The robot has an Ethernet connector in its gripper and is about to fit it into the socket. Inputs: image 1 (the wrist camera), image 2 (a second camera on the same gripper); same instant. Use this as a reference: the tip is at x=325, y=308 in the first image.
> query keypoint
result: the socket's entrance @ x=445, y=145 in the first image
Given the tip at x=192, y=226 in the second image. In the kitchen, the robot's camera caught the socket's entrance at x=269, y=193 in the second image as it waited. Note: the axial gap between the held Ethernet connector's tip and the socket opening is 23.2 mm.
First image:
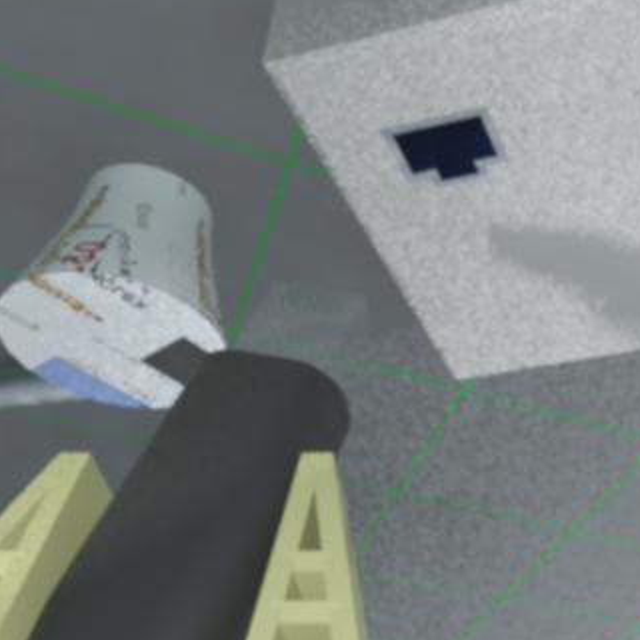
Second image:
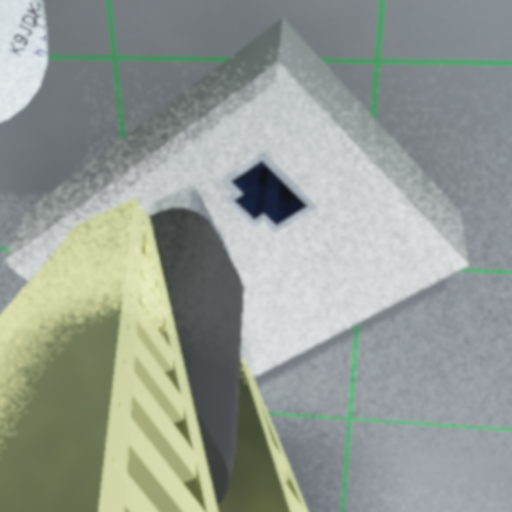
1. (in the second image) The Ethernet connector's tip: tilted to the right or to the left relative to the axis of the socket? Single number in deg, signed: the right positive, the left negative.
-1

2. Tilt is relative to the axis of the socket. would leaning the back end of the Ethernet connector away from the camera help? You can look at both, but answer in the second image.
yes

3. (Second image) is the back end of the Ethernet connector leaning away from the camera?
no

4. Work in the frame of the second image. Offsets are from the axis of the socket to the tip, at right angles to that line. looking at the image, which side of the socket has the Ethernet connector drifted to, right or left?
left

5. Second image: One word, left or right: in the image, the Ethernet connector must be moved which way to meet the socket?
right

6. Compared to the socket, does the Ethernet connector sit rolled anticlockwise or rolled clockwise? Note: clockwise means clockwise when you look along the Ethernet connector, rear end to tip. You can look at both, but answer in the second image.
clockwise

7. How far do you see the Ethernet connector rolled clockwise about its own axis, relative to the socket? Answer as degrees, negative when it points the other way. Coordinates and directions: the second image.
15

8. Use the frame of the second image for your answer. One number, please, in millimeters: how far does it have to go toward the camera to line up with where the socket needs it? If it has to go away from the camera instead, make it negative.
-9.3 mm
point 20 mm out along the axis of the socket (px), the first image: x=436, y=263
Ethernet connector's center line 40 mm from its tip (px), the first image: x=179, y=568
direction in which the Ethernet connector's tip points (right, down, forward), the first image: [0.23, -0.75, 0.62]
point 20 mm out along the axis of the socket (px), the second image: x=262, y=271
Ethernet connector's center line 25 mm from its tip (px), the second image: x=176, y=305
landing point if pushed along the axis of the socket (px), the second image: x=209, y=138
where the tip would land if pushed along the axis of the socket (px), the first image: x=344, y=171

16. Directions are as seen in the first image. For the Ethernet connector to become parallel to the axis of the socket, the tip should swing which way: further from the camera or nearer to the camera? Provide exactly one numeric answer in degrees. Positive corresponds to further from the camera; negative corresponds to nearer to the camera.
-7

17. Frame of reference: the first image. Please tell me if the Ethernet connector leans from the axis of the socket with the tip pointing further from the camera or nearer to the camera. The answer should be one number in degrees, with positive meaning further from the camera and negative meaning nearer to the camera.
7
